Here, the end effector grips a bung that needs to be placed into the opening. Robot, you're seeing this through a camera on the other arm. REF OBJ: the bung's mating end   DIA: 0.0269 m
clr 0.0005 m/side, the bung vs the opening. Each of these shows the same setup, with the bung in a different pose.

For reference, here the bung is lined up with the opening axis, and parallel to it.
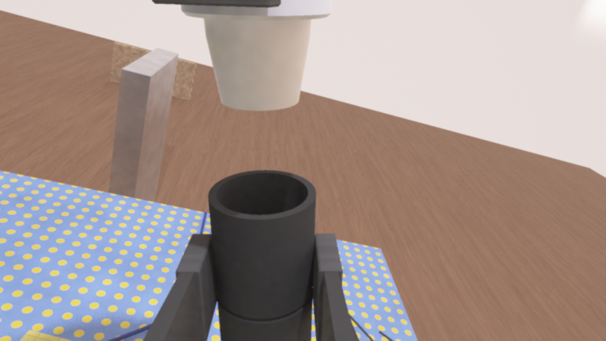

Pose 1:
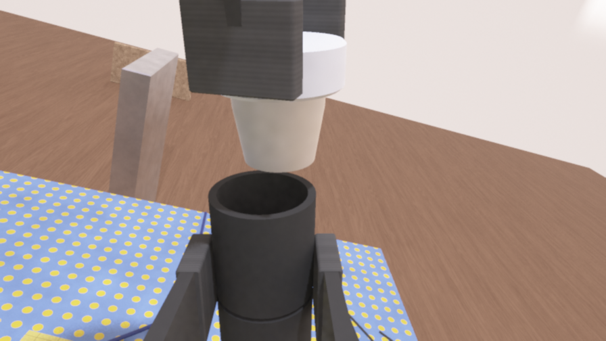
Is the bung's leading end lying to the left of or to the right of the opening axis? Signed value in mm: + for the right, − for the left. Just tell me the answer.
5.4
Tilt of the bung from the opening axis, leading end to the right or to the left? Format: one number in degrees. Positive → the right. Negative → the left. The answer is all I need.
1

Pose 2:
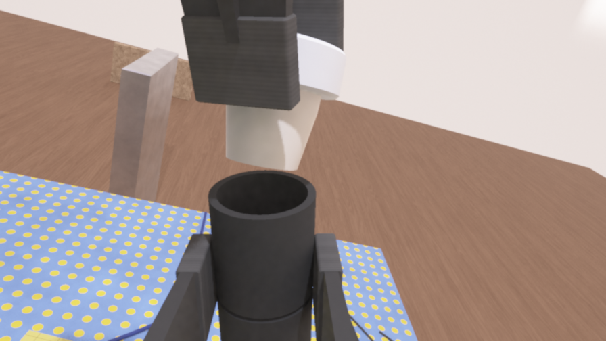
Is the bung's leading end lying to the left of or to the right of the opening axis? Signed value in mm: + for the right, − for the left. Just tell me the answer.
0.0
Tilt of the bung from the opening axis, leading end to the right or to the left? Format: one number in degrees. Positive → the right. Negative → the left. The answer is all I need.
-12

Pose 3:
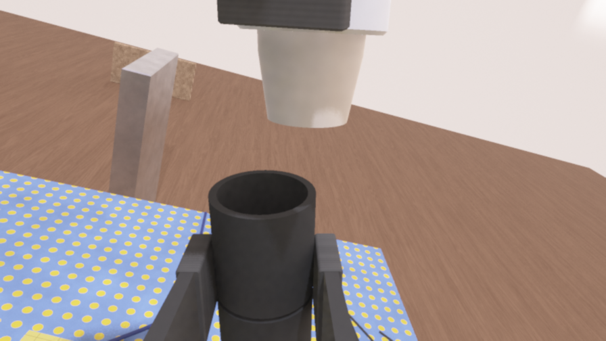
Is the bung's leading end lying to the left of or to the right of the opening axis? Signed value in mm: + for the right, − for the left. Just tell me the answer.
12.8
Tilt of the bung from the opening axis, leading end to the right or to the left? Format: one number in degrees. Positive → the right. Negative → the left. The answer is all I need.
-2
